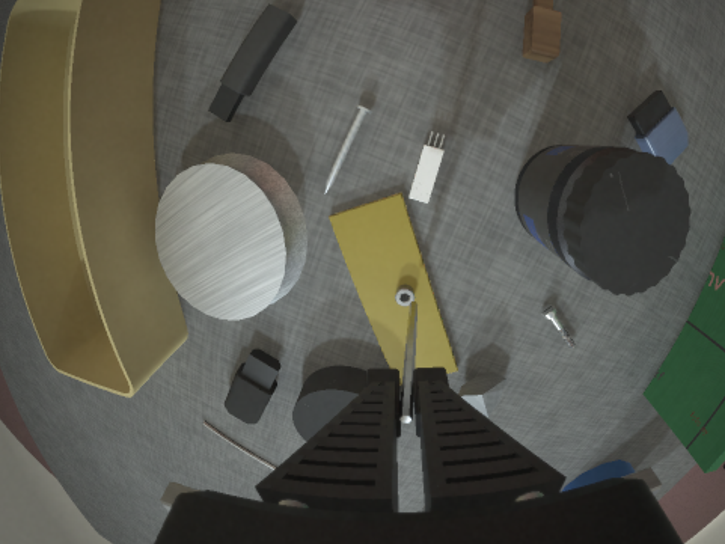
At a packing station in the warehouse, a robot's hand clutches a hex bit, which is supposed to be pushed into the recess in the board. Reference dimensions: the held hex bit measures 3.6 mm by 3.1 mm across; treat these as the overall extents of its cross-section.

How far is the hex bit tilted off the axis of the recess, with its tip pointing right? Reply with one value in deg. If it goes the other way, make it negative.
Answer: 2
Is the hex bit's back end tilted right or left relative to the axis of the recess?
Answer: Left
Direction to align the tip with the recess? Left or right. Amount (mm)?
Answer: 3.9 mm left
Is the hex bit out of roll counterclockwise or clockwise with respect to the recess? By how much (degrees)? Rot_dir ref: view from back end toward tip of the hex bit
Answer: Unclear from this view: probably between 24° clockwise and 26° counterclockwise. I'd look again from closer, or from another side.
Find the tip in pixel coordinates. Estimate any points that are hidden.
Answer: (413, 304)
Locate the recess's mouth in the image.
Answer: (404, 298)
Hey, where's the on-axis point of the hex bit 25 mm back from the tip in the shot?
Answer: (411, 334)
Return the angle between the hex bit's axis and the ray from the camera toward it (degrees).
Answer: 27
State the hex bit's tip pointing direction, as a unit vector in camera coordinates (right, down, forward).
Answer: [0.00, -0.29, 0.96]
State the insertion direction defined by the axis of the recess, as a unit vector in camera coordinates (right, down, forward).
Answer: [-0.04, -0.29, 0.96]
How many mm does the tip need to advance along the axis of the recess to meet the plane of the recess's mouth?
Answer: 8.4 mm
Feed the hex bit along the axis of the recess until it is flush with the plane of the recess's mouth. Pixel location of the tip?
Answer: (413, 296)
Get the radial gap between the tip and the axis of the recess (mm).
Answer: 4.1
